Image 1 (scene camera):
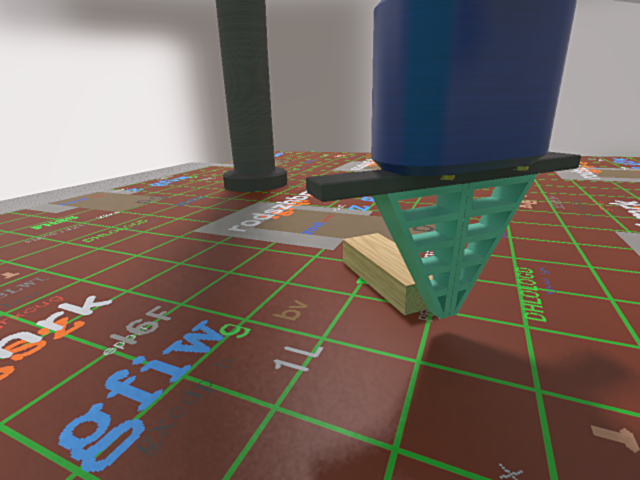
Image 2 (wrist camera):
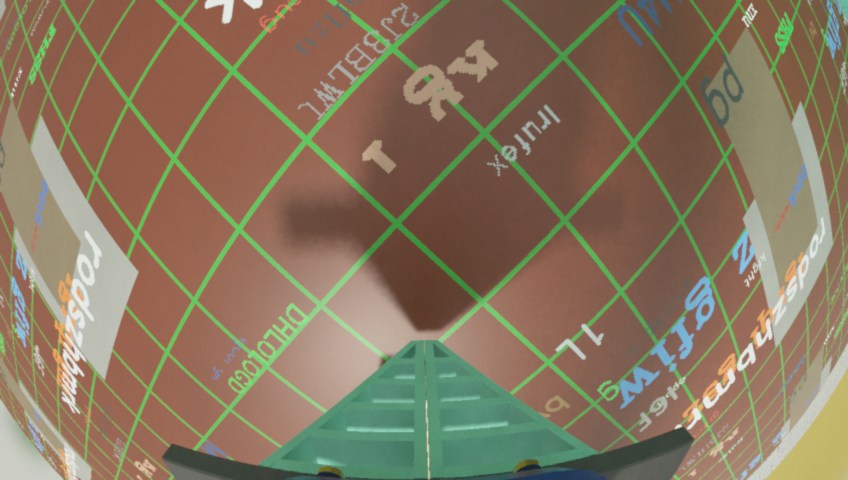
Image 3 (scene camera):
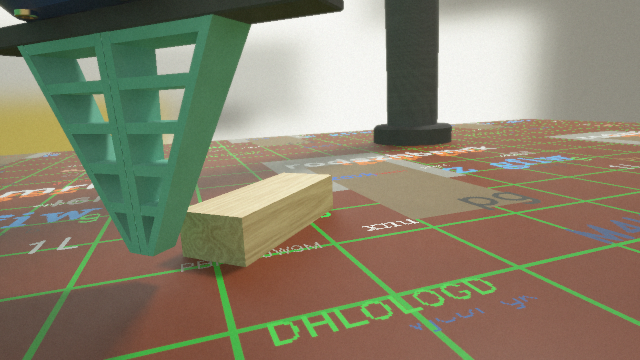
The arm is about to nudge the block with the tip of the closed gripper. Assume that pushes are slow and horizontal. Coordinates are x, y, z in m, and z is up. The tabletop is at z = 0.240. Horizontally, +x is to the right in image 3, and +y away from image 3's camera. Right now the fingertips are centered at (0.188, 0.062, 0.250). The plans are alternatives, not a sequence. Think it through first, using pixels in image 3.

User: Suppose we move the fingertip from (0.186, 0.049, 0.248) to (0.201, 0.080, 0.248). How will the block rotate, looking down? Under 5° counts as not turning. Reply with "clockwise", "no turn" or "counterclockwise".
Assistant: Center of mass: (268, 209)
Path: (127, 276) to (213, 235)
Looking along the push, its line passes 0.002 m left of the center of mass.
That leaves almost no lever to turn it.
Answer: no turn

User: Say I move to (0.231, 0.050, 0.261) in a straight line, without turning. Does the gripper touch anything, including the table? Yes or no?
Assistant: Path of the gripper's tip: (153, 249) to (290, 221)
Height above the table: 0.010 m to 0.021 m
Nothing is in the way.
Answer: No

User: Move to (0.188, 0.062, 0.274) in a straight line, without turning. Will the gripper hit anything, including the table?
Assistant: Path of the gripper's tip: (153, 249) to (142, 171)
Height above the table: 0.010 m to 0.034 m
Nothing is in the way.
Answer: No

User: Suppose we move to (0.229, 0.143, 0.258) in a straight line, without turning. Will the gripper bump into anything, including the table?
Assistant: Path of the gripper's tip: (153, 249) to (301, 170)
Height above the table: 0.010 m to 0.018 m
After 0.015 m, a finger hits the block at (189, 211).
Answer: Yes.

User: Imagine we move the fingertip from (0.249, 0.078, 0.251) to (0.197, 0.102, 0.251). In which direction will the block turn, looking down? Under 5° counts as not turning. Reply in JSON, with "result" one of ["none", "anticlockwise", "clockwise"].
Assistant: Center of mass: (268, 209)
Path: (353, 223) to (218, 209)
Looking along the push, its line passes 0.014 m left of the center of mass.
Pushing on the left turns it clockwise.
Answer: {"result": "clockwise"}
